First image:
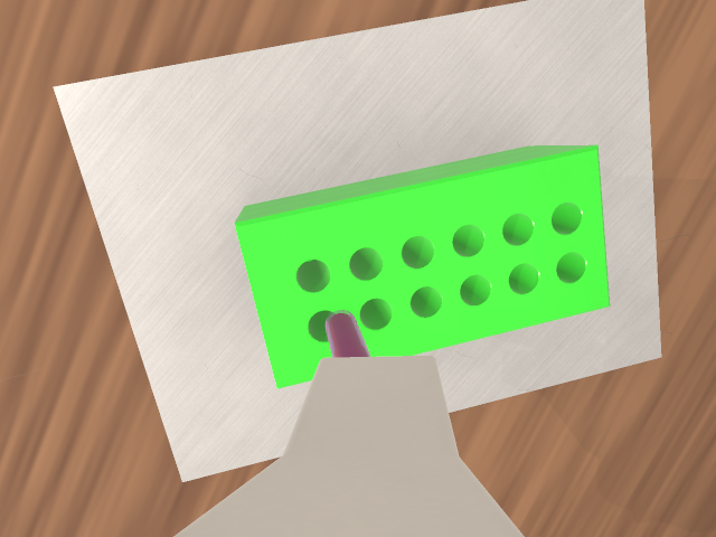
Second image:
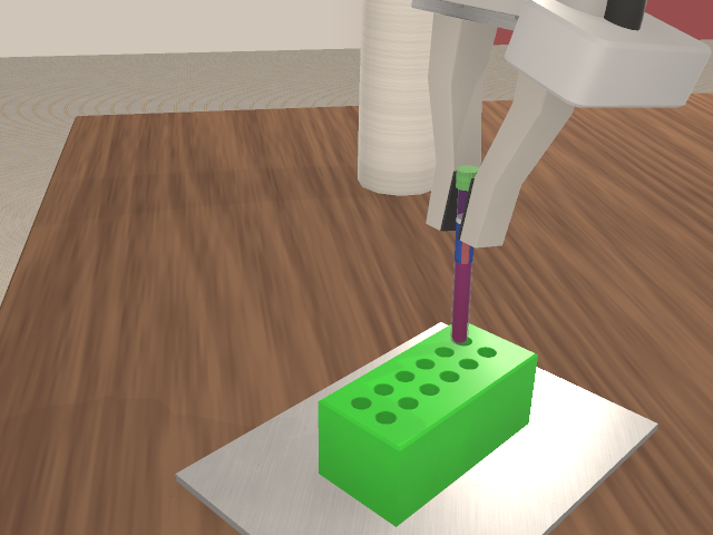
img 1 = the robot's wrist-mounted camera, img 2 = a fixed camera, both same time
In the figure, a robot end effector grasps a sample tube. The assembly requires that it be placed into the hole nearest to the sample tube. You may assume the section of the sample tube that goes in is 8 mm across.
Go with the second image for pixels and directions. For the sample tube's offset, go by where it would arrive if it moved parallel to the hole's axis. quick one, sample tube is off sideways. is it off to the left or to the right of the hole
to the left
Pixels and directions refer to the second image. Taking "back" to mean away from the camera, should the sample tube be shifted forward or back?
back
